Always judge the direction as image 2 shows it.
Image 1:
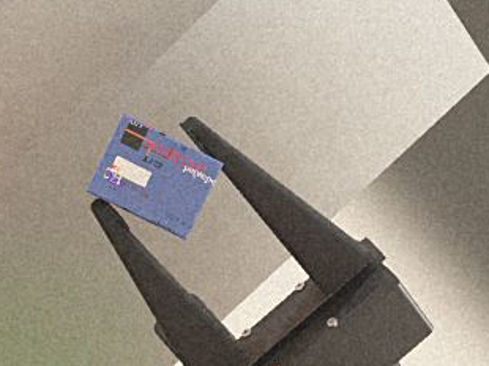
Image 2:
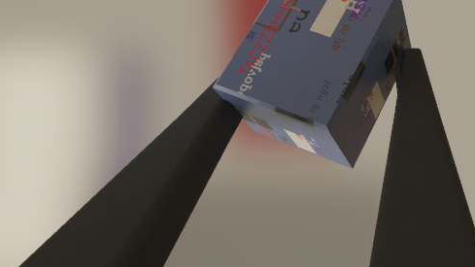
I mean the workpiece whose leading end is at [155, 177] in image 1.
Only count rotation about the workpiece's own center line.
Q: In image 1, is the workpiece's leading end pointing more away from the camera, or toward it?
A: toward
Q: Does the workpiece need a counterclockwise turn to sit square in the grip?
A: yes
